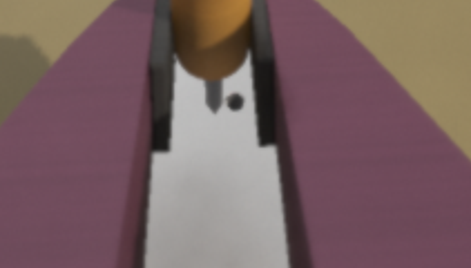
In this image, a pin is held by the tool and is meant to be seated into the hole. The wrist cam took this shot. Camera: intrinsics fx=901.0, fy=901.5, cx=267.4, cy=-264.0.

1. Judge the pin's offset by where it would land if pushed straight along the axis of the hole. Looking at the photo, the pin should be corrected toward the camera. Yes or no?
No

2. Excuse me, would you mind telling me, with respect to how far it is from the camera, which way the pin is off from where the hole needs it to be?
Too near the camera

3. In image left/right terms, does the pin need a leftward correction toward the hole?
No

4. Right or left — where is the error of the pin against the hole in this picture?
Left

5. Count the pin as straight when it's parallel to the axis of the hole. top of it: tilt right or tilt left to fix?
right

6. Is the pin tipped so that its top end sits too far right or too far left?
left

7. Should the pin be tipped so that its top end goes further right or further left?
right
